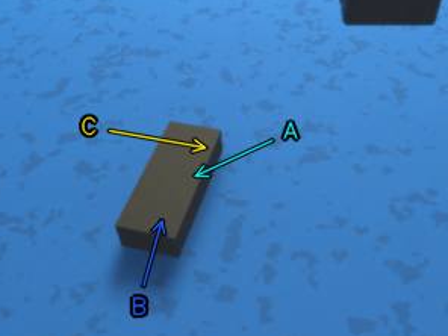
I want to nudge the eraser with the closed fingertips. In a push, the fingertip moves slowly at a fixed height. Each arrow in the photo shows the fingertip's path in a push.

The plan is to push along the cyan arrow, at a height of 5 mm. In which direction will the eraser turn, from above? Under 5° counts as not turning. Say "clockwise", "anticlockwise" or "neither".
anticlockwise
